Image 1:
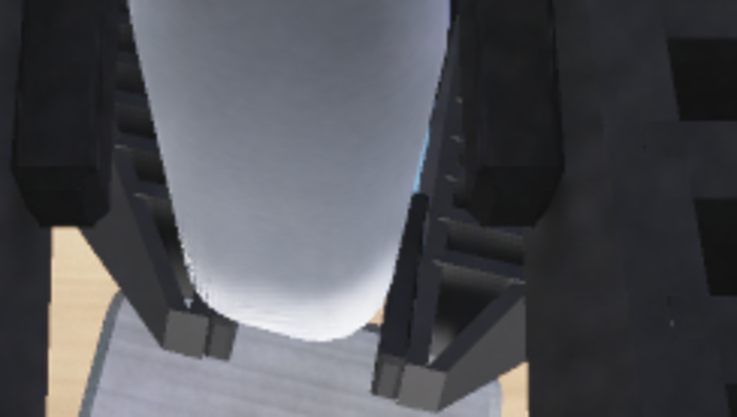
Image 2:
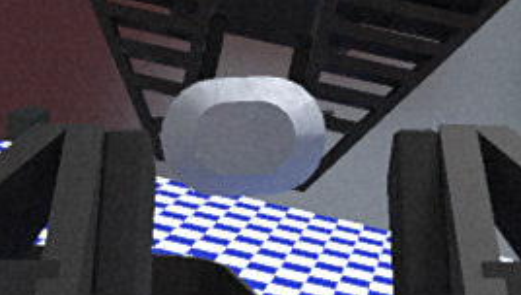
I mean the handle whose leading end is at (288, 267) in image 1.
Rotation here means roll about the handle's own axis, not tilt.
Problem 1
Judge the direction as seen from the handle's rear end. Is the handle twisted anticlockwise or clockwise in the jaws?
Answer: Clockwise
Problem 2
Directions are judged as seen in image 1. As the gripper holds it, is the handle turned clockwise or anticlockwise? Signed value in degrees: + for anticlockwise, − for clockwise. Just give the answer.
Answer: -15
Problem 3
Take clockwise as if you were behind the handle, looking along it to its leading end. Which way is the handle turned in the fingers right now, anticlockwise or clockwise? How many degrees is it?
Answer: Clockwise, 15°
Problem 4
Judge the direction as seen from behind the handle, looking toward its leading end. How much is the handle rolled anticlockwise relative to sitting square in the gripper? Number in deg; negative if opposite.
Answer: -15
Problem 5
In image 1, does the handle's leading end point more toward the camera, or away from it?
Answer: Away
